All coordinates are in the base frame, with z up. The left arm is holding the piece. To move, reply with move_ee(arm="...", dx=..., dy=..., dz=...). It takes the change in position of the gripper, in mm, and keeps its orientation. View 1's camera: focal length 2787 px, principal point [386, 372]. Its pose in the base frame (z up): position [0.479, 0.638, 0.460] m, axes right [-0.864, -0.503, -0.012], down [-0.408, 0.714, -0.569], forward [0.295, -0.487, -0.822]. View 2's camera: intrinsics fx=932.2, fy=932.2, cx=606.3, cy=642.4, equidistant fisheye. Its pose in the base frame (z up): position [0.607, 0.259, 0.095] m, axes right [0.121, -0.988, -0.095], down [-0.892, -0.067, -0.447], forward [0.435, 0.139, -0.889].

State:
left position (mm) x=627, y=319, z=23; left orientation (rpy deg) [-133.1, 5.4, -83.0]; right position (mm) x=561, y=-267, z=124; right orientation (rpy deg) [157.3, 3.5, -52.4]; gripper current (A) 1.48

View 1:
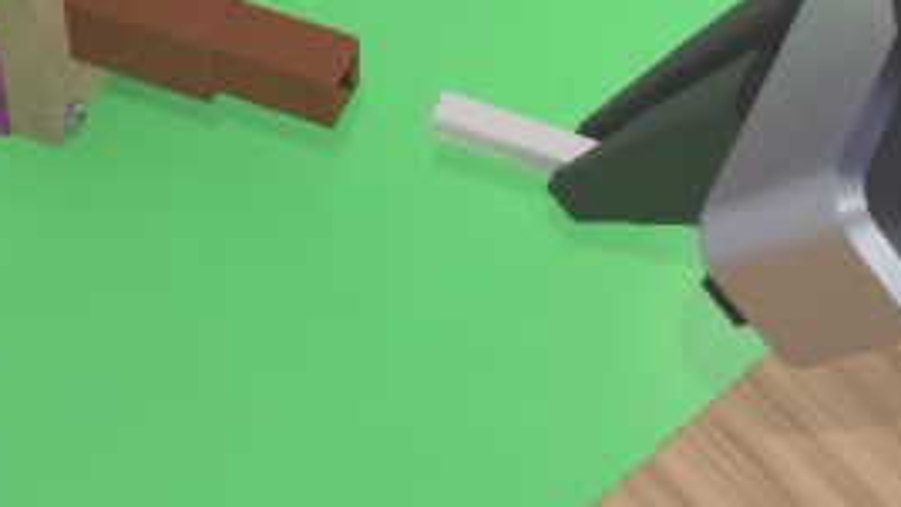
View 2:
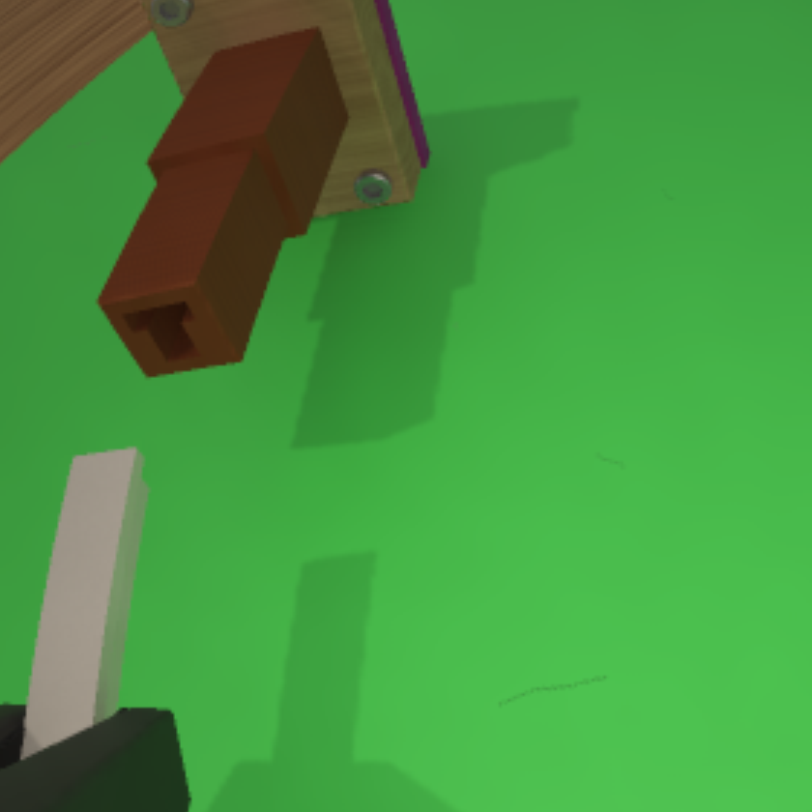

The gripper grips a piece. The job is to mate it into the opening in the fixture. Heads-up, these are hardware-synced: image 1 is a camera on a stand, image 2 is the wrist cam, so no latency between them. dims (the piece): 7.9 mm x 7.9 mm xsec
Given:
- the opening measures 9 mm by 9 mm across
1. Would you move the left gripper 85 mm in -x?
move_ee(arm="left", dx=-85, dy=0, dz=0)

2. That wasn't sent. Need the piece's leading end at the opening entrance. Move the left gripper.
move_ee(arm="left", dx=20, dy=2, dz=1)
